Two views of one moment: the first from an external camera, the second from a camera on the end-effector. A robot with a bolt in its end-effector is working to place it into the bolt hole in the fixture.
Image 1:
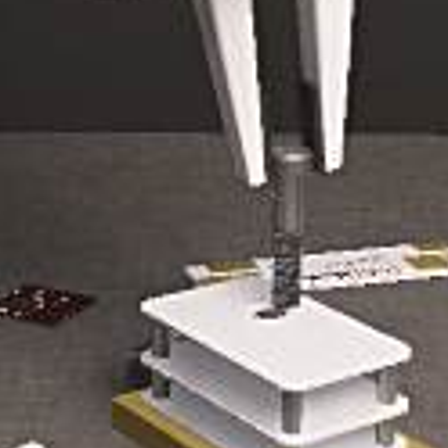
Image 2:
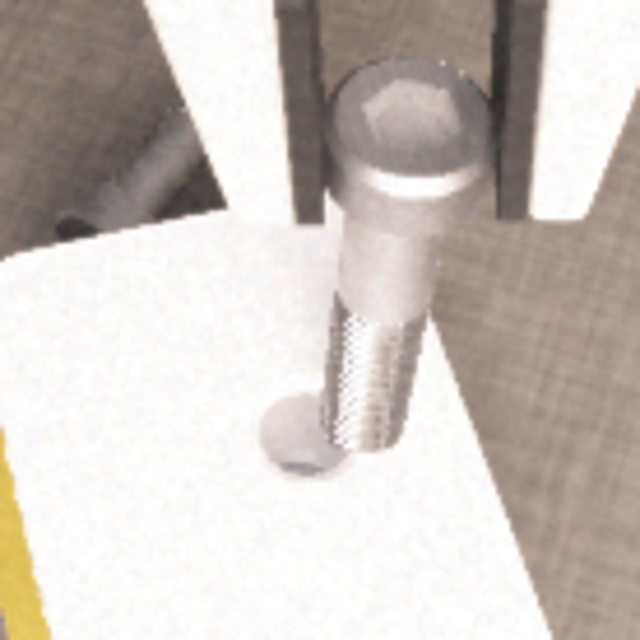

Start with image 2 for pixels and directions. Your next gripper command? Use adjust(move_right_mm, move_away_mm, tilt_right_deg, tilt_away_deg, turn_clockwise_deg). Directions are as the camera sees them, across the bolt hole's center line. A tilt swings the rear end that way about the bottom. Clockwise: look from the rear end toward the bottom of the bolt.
adjust(-5.0, -0.8, 0, 0, 0)
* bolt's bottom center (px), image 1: (286, 304)
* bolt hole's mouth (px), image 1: (268, 310)
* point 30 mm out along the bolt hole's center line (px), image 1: (270, 203)
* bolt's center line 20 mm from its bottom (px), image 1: (287, 234)
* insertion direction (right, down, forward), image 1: [-0.03, 0.96, 0.27]
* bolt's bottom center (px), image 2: (362, 421)
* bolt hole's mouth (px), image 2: (306, 427)
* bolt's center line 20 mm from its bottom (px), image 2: (382, 299)
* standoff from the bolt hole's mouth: 1.0 mm
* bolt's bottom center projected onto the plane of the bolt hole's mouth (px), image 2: (361, 426)
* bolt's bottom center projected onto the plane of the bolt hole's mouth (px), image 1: (286, 308)

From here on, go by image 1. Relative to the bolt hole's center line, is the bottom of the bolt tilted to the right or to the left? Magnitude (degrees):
0°
